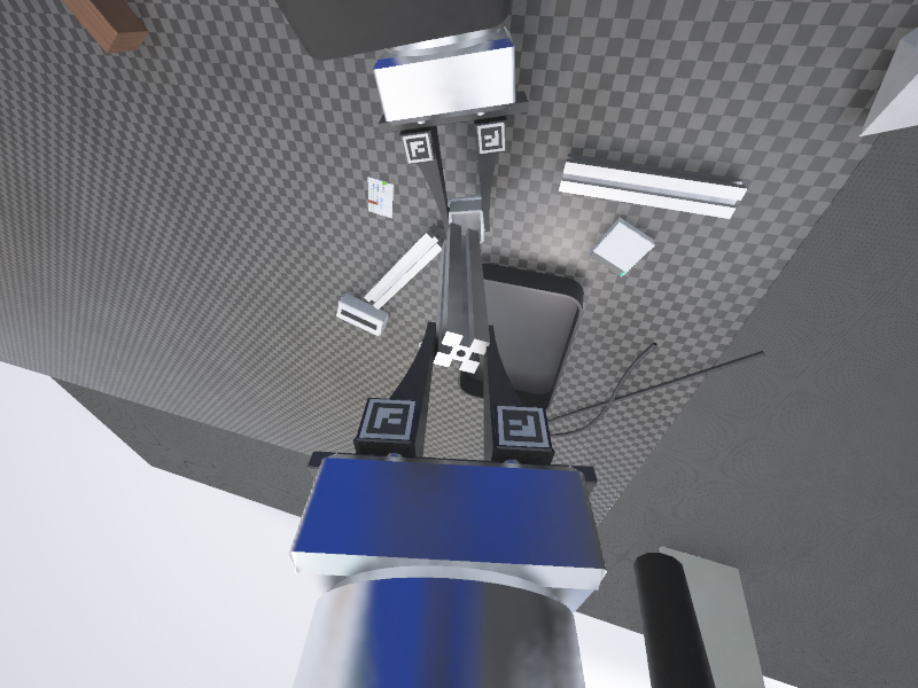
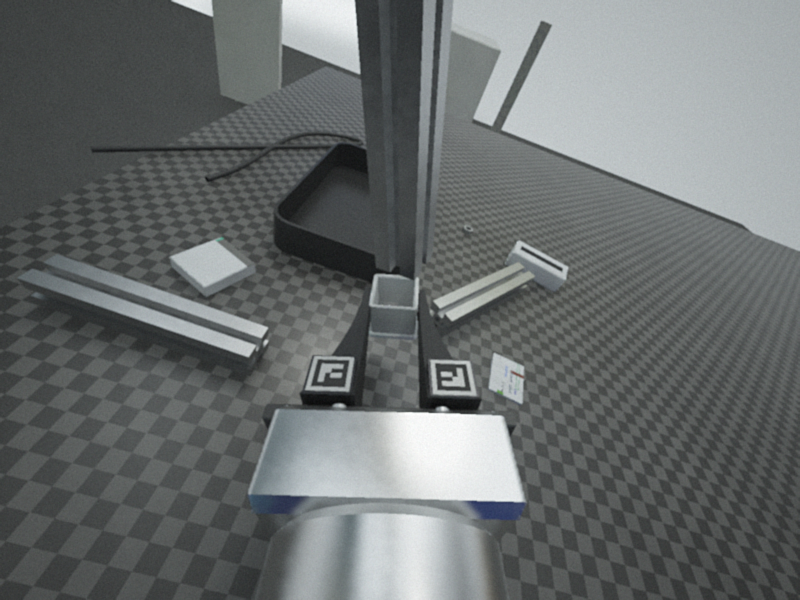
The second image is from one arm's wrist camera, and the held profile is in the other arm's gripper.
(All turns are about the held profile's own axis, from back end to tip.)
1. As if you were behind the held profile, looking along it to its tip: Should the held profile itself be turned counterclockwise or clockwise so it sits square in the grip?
Counterclockwise
